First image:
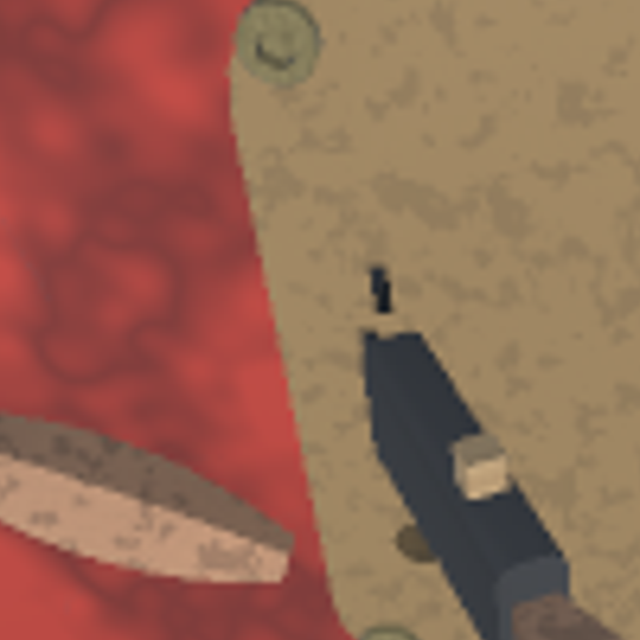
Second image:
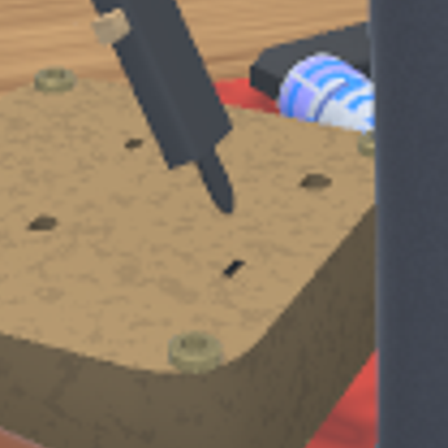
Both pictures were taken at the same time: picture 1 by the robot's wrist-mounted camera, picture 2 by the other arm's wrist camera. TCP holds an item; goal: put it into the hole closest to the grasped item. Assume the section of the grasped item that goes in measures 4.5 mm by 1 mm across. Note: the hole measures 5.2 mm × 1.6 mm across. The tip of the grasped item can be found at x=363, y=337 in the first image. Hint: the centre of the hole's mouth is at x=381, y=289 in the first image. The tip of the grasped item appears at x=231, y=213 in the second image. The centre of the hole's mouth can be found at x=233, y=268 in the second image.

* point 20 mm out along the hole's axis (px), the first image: x=345, y=426
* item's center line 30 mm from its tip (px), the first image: x=486, y=541
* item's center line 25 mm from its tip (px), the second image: x=154, y=45
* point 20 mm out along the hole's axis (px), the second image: x=235, y=134
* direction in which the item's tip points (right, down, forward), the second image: [0.42, 0.90, 0.08]
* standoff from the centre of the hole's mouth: 8.9 mm
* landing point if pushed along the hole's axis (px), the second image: x=230, y=272
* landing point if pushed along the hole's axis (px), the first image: x=378, y=279
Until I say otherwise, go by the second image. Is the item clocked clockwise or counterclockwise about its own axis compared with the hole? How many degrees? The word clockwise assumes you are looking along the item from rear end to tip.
Can't tell exactly from this view: probably between 5° clockwise and 27° counterclockwise. A closer look or another angle would help.
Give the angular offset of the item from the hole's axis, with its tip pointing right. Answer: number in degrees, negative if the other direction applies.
25
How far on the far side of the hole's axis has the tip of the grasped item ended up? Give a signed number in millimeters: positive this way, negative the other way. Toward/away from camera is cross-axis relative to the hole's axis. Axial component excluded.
-1.1
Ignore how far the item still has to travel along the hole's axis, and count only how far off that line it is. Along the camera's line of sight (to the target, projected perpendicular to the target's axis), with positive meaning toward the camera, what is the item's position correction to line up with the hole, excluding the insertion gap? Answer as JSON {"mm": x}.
{"mm": -1.1}
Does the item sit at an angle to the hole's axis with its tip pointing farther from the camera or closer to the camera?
closer
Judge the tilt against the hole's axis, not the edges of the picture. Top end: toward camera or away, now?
away
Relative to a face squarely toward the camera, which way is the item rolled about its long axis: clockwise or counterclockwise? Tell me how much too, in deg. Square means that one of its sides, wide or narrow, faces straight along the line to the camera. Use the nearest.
Unclear from this view: somewhere between 70° clockwise and 10° clockwise. I'd look again from closer, or from another side.
